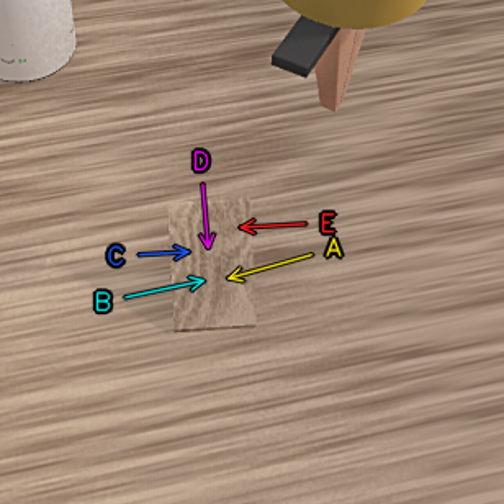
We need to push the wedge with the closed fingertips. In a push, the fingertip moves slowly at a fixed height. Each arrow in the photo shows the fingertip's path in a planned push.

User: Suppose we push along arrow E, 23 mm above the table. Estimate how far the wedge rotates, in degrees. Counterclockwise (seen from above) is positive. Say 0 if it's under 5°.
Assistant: 12
